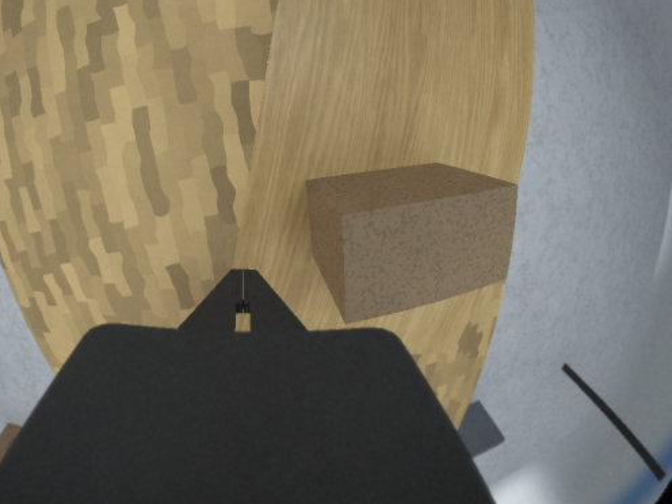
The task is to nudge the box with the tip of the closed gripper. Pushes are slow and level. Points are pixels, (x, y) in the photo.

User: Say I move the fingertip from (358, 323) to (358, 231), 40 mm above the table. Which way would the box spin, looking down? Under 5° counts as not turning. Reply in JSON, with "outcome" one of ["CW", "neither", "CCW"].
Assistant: {"outcome": "CW"}
